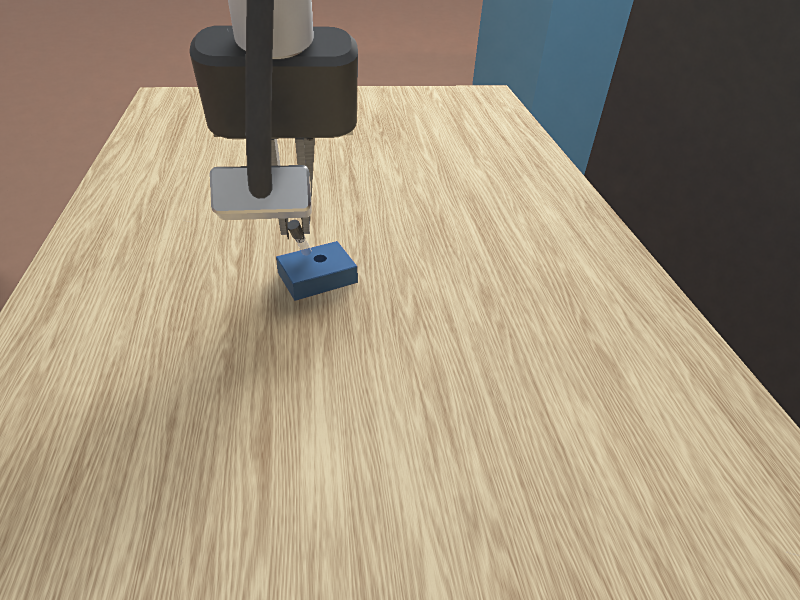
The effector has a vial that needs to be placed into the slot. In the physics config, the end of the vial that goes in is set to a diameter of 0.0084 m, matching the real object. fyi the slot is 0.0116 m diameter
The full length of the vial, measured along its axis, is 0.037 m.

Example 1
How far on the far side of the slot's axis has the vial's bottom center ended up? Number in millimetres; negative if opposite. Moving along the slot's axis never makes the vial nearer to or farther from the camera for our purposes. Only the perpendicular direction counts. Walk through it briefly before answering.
Bottom at (306, 252), slot at (320, 258)
Gap along the axis ≈ 7.7 mm
Pushed straight in, it lands at (307, 259)
Its miss has a component of 0.1 px nearer to the camera
Scale that way ≈ 0.67 px/mm
Offset = 0.1 / 0.67 = 0.1 mm
Answer: -0.1
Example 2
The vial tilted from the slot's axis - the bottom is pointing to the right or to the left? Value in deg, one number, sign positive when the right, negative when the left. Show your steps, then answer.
Bottom at (306, 252)
30 mm back along its center line: (295, 229)
If it were straight, that would be at (304, 222)
The difference has a component of 9.3 px to the left
At about 1.24 px/mm, that's 9.3 / 1.24 = 7.5 mm
Its tail end leans asin(7.5 / 30) = 14° that way, so its bottom points to the right
Answer: 14
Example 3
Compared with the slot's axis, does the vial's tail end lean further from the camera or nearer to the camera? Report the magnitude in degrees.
15° nearer
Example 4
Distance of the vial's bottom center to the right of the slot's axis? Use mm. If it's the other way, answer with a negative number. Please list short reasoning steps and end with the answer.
Bottom at (306, 252), slot at (320, 258)
Gap along the axis ≈ 7.7 mm
Pushed straight in, it lands at (307, 259)
Its miss has a component of 12.7 px to the left
Scale that way ≈ 1.16 px/mm
Offset = 12.7 / 1.16 = 10.9 mm
Answer: -10.9
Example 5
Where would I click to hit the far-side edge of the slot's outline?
(319, 254)
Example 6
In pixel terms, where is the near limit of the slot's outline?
(320, 262)
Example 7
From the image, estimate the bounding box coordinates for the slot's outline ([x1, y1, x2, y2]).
[313, 254, 326, 262]
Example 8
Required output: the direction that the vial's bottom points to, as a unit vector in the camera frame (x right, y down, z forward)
[0.16, 0.54, 0.83]
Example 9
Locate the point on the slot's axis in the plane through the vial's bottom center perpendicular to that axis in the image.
(319, 251)
